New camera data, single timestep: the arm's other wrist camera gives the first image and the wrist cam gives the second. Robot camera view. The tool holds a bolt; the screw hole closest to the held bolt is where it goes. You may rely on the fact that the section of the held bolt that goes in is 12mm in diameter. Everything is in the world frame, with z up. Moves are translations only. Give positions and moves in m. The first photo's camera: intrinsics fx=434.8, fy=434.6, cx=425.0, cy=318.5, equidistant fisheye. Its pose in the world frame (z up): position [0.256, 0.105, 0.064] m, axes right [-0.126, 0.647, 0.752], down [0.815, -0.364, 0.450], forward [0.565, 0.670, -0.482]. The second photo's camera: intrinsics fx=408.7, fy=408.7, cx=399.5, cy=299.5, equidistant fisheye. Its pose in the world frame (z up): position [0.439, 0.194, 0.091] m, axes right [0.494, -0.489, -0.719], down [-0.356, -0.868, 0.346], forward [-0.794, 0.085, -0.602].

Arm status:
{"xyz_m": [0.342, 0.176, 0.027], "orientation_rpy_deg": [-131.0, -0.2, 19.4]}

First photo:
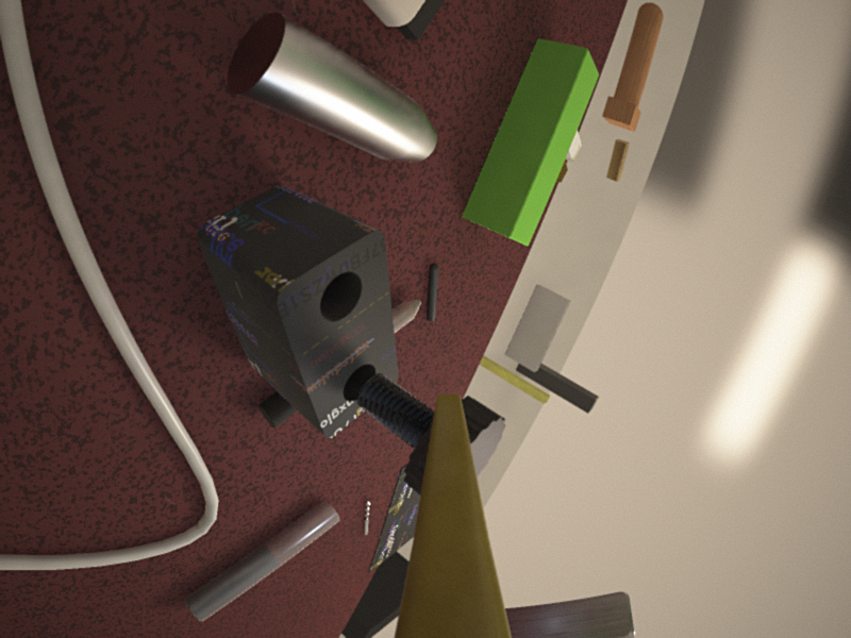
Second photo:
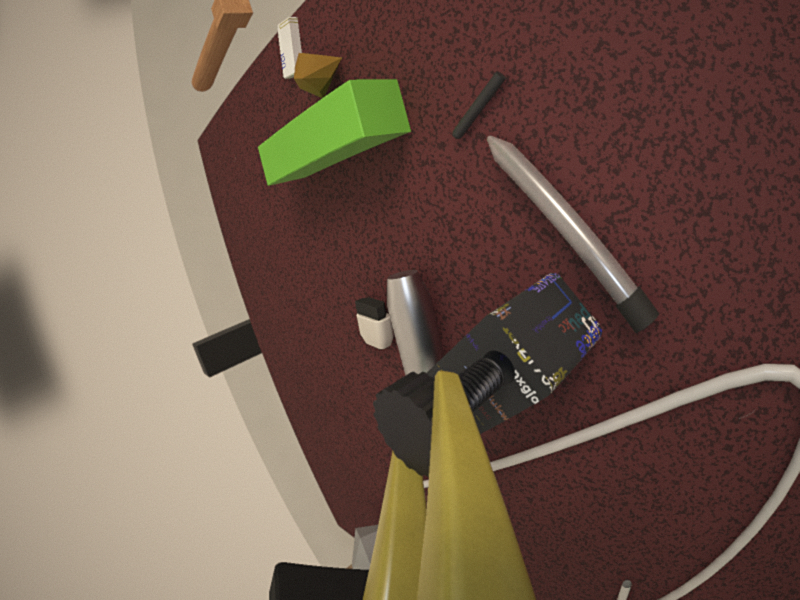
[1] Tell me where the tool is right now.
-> [0.342, 0.176, 0.027]
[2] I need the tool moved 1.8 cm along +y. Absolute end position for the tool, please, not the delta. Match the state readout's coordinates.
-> [0.342, 0.194, 0.027]
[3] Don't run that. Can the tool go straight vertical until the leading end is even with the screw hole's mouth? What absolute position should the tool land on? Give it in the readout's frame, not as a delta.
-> [0.342, 0.176, 0.023]
